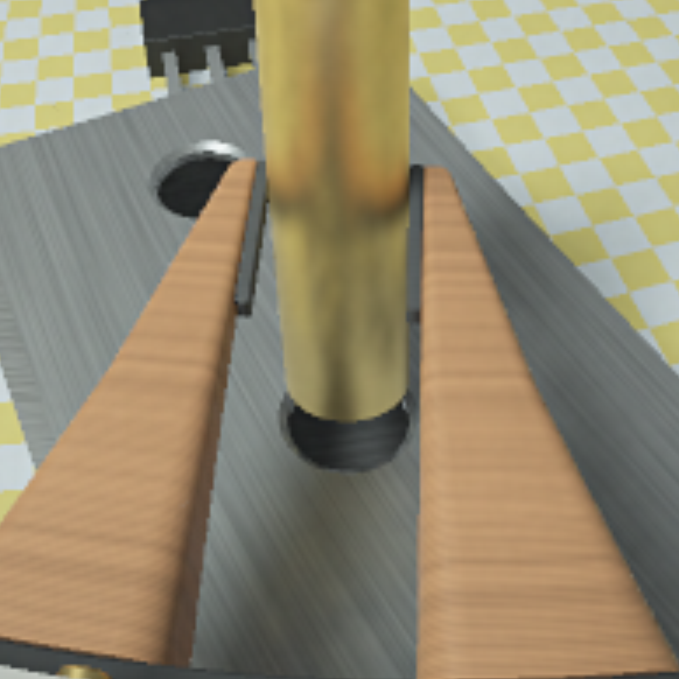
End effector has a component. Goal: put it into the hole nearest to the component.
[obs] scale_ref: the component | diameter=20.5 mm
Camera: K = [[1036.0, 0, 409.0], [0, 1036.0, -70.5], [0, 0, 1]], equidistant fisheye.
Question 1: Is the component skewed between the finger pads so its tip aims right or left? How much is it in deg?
Right, 1°
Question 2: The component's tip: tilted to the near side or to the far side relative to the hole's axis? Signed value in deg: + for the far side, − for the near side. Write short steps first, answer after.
Tip at (347, 385)
50 mm back along its center line: (336, 136)
If it were straight, that would be at (338, 173)
The difference has a component of 41.3 px to the far side
At about 4.9 px/mm, that's 41.3 / 4.9 = 8.4 mm
Its tail end leans asin(8.4 / 50) = 10° that way, so its tip points to the near side
So: -10
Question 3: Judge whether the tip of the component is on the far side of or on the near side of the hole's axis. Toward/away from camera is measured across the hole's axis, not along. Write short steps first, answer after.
Tip at (347, 385), hole at (348, 415)
Gap along the axis ≈ 5.1 mm
Pushed straight in, it lands at (348, 401)
Its miss has a component of 13.6 px to the far side
Scale that way ≈ 4.77 px/mm
Offset = 13.6 / 4.77 = 2.9 mm
So: Far side
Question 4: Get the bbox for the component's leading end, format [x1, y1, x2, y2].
[298, 352, 396, 420]
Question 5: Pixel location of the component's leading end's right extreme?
(397, 382)
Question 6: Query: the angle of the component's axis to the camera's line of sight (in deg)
44°
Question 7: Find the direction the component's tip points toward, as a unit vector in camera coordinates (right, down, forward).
[0.00, 0.94, 0.35]
